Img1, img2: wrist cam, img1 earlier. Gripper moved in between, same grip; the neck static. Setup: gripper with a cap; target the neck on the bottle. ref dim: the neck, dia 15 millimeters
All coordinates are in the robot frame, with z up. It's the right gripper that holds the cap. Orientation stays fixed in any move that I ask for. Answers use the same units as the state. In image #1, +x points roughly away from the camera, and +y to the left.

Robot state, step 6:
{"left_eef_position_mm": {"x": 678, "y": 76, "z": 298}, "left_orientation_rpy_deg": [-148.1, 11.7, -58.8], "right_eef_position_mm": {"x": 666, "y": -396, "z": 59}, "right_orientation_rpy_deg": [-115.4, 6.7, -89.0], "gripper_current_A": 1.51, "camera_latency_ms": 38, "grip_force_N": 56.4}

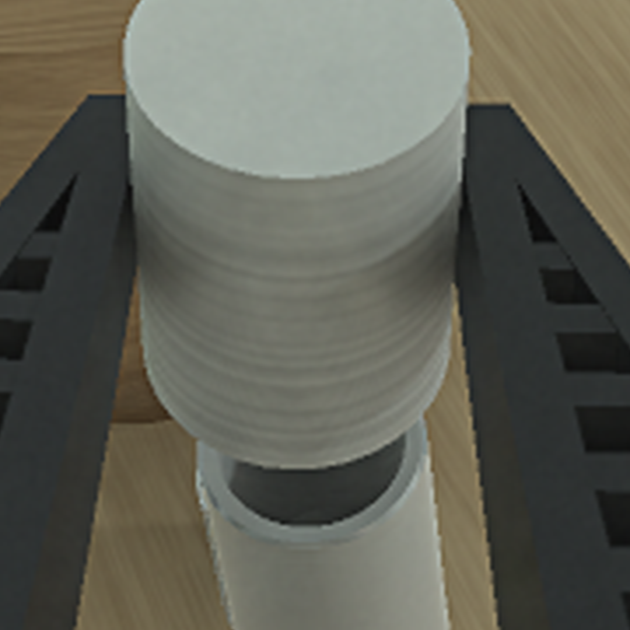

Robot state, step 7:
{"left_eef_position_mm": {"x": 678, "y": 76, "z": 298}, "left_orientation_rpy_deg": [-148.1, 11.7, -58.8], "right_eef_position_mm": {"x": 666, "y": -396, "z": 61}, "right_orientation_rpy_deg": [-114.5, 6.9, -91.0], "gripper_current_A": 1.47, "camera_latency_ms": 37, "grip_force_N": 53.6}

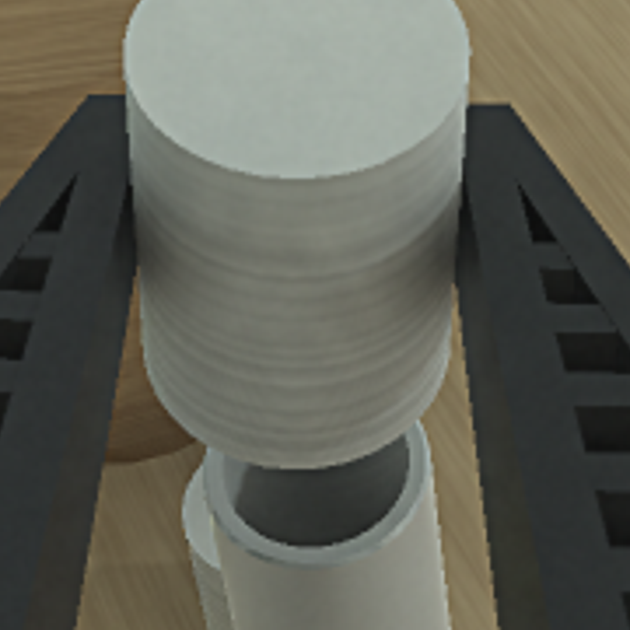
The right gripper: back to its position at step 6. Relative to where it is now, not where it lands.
{"x": 0, "y": 0, "z": -2}
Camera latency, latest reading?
37 ms
